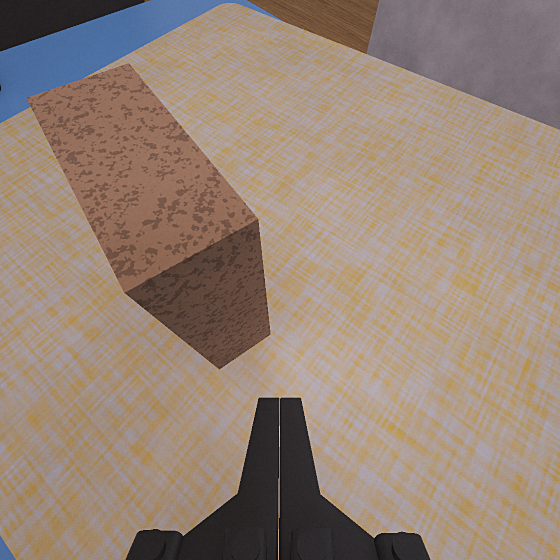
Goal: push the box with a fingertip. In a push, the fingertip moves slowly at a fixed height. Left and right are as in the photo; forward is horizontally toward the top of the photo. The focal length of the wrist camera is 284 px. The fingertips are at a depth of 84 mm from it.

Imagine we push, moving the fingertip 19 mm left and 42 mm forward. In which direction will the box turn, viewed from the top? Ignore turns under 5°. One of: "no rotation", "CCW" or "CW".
CCW

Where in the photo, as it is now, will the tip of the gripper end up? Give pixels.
(226, 289)

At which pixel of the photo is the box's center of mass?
(184, 250)

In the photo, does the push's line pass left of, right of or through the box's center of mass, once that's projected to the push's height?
Right of it
